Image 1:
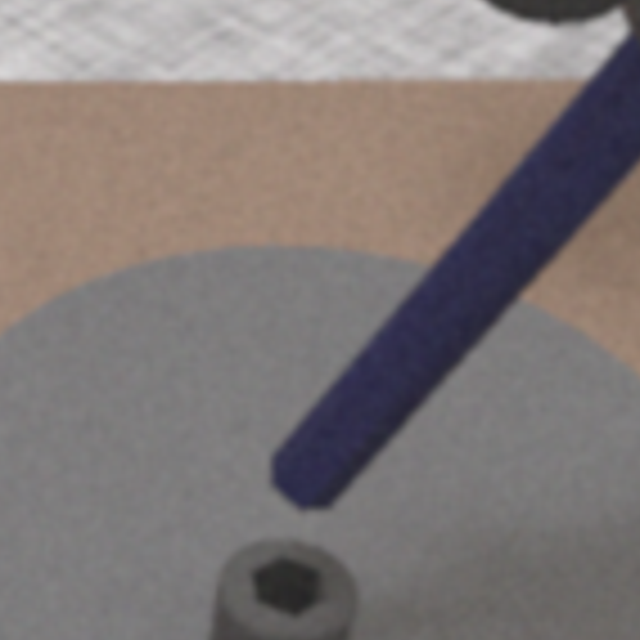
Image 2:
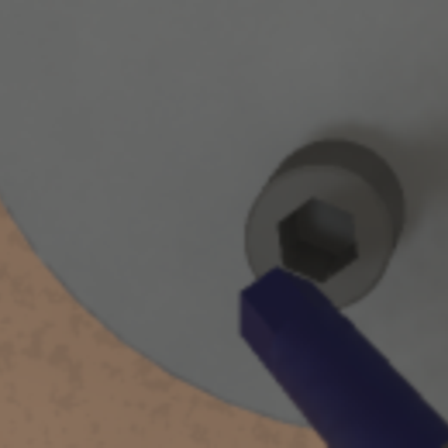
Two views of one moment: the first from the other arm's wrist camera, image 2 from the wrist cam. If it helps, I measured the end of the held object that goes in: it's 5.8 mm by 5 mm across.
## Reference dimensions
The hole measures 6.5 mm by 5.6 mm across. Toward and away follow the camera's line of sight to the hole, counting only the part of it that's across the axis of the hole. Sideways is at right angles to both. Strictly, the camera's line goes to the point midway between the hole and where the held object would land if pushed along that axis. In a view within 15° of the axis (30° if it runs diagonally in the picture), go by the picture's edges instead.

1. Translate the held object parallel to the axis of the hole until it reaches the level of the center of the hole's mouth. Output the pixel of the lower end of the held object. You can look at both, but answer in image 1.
(276, 594)
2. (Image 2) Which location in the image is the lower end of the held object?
(275, 306)
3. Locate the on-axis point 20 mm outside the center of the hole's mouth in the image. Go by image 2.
(267, 331)
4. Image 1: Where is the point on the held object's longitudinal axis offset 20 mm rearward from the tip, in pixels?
(459, 299)
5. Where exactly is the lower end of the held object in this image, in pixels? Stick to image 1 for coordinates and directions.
(297, 486)
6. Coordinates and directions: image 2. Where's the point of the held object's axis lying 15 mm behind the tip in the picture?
(336, 377)
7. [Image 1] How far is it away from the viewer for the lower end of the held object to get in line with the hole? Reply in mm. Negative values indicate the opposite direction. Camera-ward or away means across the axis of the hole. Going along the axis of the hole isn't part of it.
1.2
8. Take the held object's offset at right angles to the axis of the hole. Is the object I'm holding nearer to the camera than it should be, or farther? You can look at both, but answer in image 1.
It's nearer than it should be.
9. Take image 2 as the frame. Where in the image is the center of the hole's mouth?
(317, 240)
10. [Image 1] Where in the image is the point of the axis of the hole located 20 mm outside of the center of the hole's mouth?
(325, 396)
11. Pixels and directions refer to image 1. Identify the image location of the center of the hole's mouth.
(288, 585)
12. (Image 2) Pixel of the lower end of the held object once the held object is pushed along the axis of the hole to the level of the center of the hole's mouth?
(304, 254)
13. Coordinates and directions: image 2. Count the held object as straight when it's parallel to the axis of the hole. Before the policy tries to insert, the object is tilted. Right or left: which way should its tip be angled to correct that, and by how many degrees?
Right, 21 degrees
